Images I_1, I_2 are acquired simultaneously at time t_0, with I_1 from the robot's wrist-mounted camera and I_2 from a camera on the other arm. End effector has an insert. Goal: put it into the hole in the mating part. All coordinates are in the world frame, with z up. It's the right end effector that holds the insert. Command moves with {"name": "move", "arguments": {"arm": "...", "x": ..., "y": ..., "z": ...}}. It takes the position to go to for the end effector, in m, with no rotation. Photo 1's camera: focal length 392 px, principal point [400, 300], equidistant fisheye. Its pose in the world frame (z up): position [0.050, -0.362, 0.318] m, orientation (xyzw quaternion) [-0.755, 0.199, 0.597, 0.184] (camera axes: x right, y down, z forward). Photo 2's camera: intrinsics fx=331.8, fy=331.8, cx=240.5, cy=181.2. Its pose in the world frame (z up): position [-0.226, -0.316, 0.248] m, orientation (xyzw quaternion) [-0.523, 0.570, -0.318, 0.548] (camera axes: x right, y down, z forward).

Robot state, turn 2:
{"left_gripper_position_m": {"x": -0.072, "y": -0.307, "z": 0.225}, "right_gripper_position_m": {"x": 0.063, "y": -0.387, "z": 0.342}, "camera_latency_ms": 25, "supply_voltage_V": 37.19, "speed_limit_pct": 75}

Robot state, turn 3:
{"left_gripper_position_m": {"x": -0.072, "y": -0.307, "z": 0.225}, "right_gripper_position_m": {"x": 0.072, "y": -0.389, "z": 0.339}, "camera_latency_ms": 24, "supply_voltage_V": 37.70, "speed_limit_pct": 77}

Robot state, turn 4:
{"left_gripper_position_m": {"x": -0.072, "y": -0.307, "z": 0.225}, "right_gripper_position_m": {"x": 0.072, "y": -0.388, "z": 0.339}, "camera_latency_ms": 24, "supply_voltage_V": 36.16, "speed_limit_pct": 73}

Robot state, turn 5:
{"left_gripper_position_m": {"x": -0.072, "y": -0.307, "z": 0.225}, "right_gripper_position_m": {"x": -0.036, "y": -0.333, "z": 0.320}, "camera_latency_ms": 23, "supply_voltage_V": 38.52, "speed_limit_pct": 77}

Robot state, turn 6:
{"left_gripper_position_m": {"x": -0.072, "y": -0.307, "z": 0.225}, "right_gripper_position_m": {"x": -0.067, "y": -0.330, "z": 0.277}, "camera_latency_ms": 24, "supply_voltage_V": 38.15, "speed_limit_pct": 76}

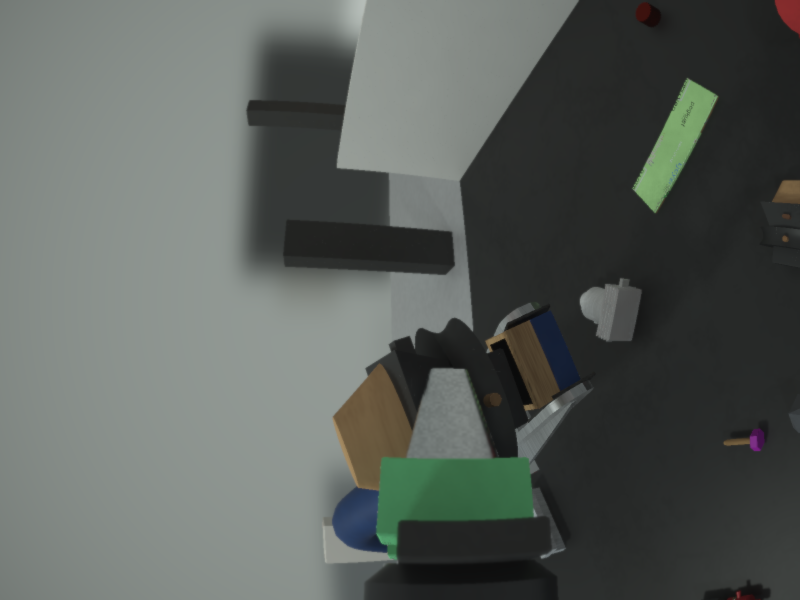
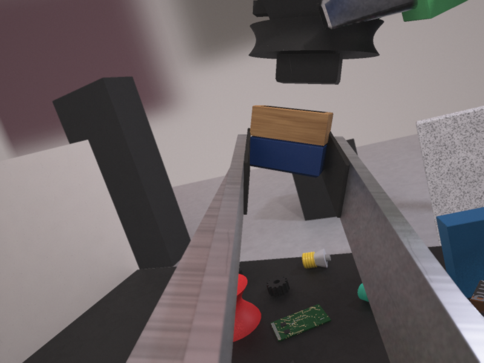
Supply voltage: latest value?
38.15 V
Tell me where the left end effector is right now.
{"x": -0.072, "y": -0.307, "z": 0.225}
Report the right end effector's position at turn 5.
{"x": -0.036, "y": -0.333, "z": 0.320}
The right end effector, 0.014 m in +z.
{"name": "move", "arguments": {"arm": "right", "x": -0.067, "y": -0.330, "z": 0.291}}
